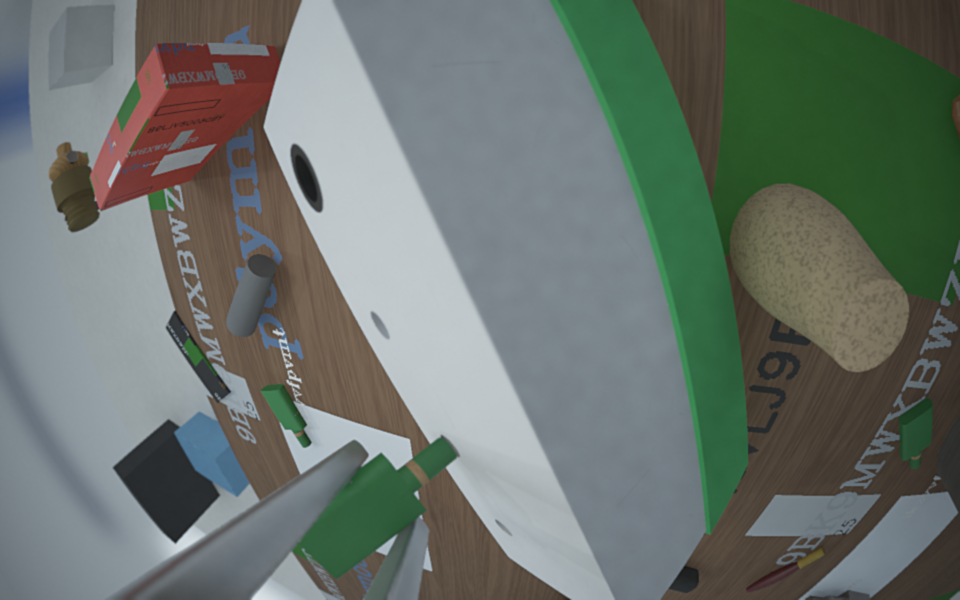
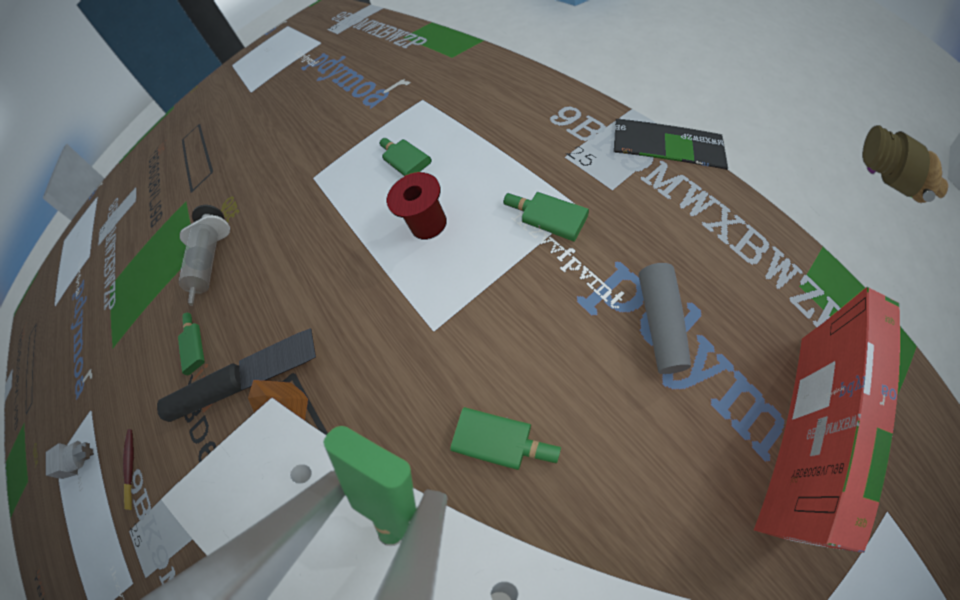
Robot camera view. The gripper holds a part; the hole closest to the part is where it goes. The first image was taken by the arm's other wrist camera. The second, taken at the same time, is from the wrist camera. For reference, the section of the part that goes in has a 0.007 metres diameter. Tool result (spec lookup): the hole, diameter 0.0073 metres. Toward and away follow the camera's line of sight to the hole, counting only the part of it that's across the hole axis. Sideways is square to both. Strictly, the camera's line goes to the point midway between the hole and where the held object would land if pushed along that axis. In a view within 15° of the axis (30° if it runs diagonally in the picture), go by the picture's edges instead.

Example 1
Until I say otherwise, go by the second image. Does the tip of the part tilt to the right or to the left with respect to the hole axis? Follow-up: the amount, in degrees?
0°
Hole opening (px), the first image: (449,446)
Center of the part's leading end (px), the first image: (448,447)
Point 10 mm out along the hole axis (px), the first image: (419,471)
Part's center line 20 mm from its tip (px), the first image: (385,497)
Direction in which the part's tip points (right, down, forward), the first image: [0.72, -0.49, 0.49]
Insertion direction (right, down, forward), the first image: [0.72, -0.49, 0.49]
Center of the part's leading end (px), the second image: (390,533)
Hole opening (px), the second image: (390,534)
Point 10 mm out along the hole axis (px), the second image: (386,521)
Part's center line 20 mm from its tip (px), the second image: (380,504)
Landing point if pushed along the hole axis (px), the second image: (390,534)
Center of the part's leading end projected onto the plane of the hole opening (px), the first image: (449,446)
